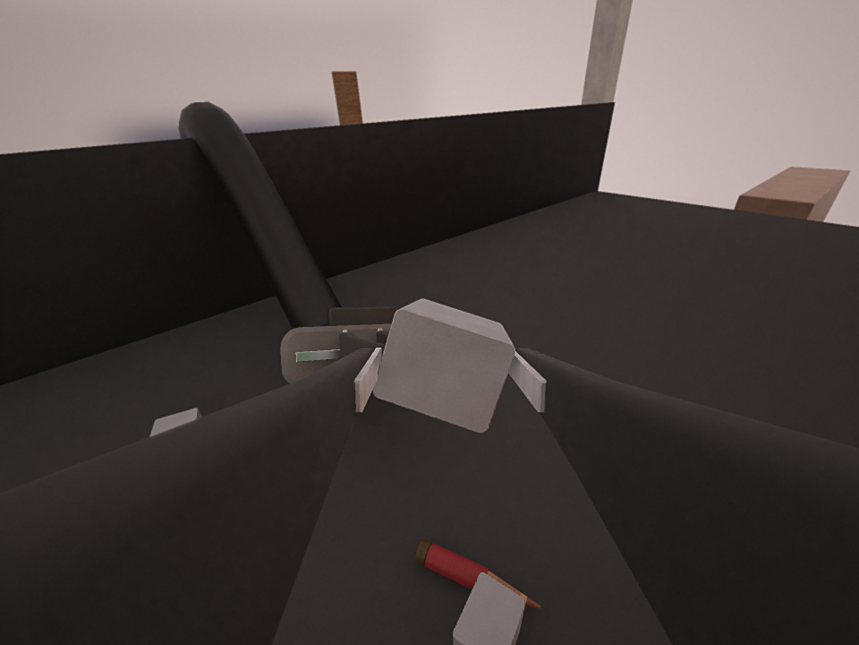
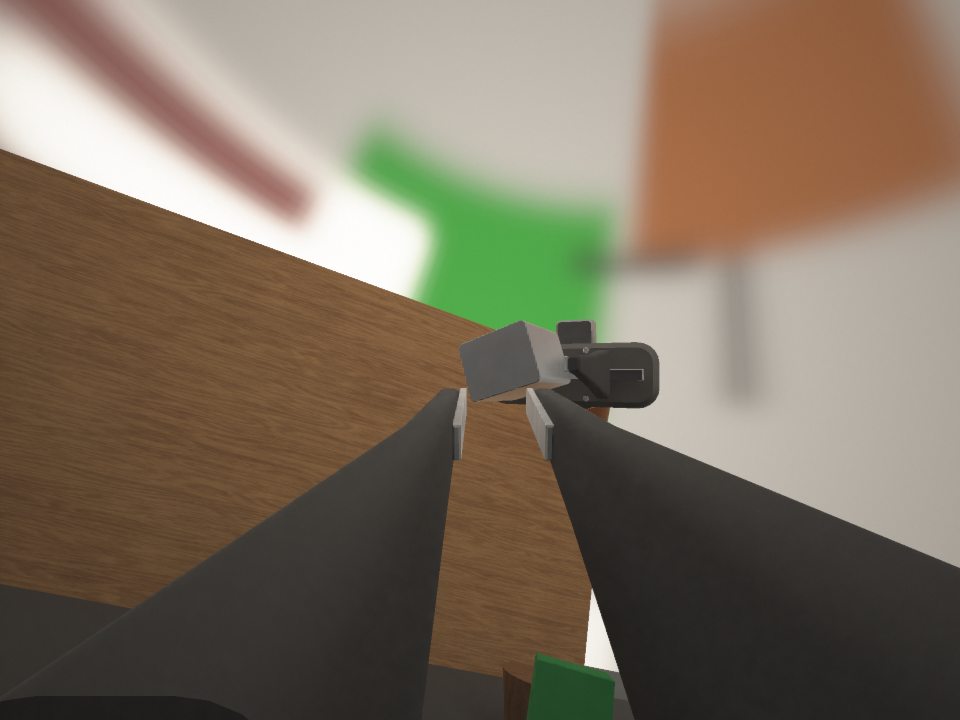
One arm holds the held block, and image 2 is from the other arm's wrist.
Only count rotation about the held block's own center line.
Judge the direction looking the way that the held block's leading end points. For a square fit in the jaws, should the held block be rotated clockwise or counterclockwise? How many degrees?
17 degrees counterclockwise

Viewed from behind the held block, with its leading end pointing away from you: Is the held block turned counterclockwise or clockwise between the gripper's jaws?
clockwise
